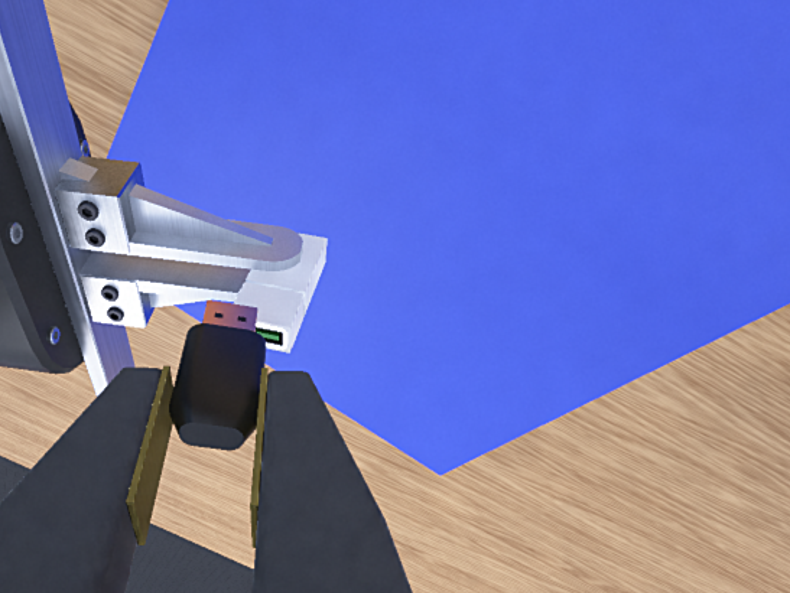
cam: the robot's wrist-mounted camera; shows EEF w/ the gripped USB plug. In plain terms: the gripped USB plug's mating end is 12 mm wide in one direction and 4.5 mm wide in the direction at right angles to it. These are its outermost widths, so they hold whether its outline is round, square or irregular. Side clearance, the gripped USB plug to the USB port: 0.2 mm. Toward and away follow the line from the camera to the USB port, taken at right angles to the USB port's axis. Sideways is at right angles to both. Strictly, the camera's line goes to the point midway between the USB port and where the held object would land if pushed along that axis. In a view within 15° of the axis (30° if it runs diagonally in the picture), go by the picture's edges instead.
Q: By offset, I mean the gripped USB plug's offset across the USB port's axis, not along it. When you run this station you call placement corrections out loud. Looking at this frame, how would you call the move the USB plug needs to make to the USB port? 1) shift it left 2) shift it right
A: 2

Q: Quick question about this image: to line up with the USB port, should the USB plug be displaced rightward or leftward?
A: It should be displaced rightward.

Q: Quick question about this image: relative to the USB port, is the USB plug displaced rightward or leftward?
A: It's displaced leftward.

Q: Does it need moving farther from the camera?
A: Yes.

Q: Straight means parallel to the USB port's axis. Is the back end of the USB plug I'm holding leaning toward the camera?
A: Yes.

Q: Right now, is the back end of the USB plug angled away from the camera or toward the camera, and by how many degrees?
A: Toward the camera, 11 degrees

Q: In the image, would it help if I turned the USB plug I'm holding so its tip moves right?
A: Yes

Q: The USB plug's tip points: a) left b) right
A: a

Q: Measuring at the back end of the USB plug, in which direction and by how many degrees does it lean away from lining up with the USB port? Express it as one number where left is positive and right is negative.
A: -11°

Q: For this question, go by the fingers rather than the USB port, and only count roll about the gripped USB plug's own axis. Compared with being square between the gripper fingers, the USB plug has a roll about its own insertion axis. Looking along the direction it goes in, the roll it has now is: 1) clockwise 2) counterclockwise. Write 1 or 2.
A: 1

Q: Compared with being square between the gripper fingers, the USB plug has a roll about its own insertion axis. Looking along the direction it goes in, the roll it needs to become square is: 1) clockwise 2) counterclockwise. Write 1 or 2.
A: 2

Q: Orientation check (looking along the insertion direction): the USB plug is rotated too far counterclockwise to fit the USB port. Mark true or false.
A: False
